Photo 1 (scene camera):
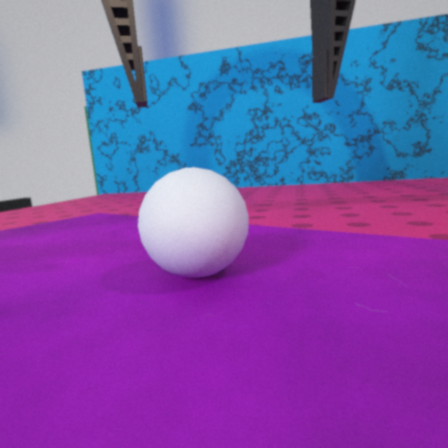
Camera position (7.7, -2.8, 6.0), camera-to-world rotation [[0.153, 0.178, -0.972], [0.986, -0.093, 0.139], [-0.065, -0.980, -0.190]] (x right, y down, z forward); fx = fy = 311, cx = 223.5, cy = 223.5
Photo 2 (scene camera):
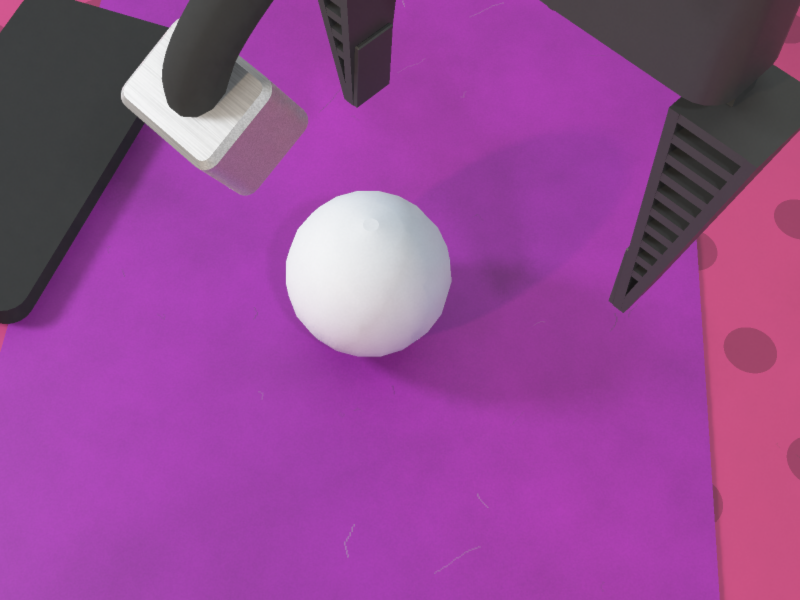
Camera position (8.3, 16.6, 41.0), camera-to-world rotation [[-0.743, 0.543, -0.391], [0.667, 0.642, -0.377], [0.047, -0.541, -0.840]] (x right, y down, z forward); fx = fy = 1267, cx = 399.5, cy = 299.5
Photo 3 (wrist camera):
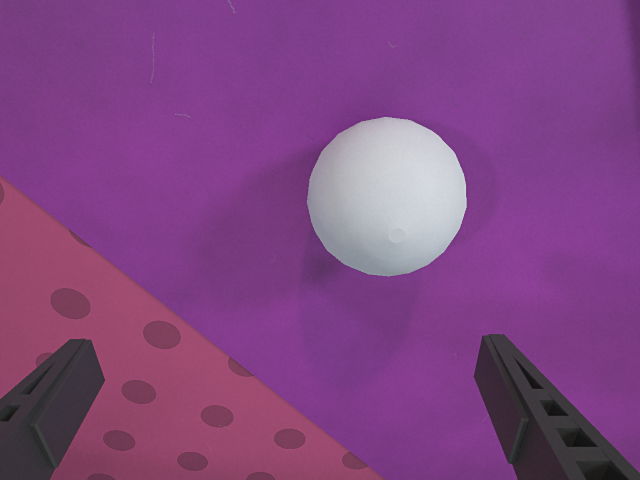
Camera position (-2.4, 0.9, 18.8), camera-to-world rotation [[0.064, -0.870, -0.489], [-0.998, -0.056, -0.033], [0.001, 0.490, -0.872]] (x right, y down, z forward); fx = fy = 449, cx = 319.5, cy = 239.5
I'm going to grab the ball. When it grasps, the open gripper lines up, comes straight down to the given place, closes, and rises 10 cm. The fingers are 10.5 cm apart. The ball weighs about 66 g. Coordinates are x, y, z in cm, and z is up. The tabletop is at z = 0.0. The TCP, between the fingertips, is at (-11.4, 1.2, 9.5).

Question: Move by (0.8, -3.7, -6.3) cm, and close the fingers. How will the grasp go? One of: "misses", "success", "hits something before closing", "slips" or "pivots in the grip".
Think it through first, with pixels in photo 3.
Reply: Open fingertips: (259, 232) and (526, 229)
Their height above the table: 3.3 cm
Way in: clear.
The fingers overlap it by 2.6 cm from their tips.
Width at the pads: 5.7 cm
Once gripped, the pads press on it about 15° from head-on.
Weight: about 66 g
Center of mass: (385, 198), 1.3 cm horizontally from the middle of where it's gripped
The pads can hold that.
Answer: success
